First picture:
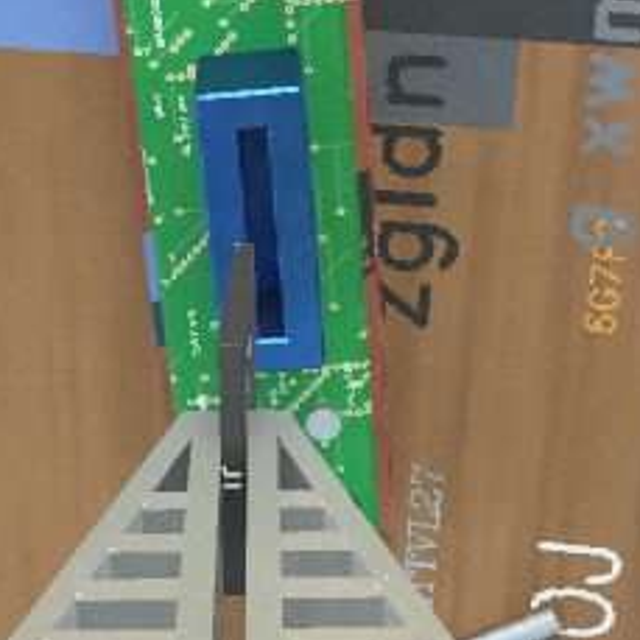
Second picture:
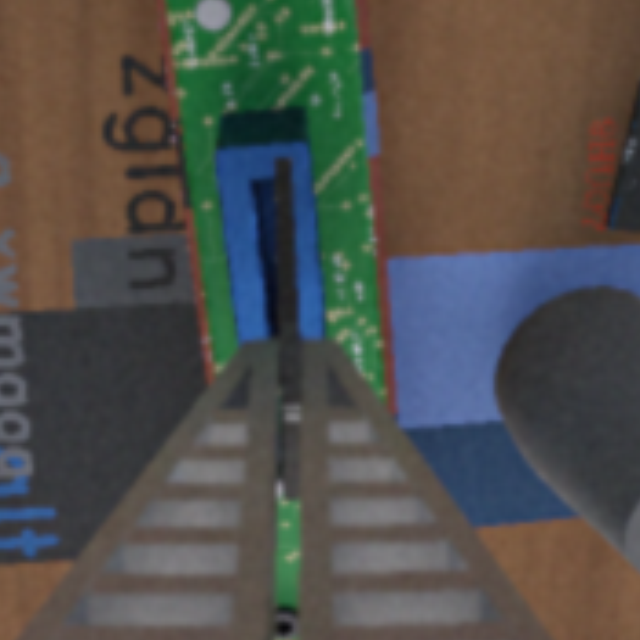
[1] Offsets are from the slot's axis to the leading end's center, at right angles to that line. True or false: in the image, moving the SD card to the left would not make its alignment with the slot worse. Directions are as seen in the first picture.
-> False
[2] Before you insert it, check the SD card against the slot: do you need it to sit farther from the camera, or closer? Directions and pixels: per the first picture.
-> Closer
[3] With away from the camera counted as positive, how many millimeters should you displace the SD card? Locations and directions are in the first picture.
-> -8.5 mm
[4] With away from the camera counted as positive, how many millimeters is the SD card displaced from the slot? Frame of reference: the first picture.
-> 8.5 mm
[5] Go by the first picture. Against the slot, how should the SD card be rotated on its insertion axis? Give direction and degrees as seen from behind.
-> Anticlockwise 4°
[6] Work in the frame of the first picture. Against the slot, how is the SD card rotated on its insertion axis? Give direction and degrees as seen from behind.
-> Clockwise 4°
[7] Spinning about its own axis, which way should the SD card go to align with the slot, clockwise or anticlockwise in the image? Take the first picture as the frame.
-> It should go anticlockwise.
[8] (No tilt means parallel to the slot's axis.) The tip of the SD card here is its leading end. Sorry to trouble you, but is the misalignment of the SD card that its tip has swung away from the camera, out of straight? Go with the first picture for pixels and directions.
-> Yes
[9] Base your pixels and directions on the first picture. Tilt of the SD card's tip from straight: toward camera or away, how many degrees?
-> Away, 8°
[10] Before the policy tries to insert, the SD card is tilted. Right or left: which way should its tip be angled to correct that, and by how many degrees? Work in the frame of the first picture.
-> Left, 2 degrees
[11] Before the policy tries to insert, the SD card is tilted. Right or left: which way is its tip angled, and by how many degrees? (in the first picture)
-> Right, 2 degrees
